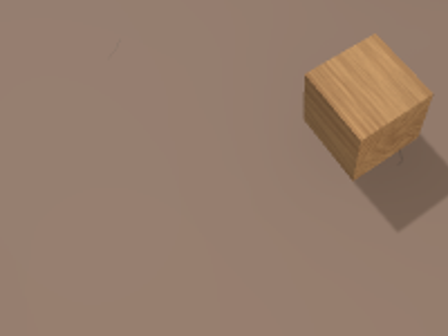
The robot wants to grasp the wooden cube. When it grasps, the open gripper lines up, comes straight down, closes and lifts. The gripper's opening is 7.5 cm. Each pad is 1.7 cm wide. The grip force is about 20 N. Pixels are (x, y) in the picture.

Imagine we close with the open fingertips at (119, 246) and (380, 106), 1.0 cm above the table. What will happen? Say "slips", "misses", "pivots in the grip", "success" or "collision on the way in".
collision on the way in
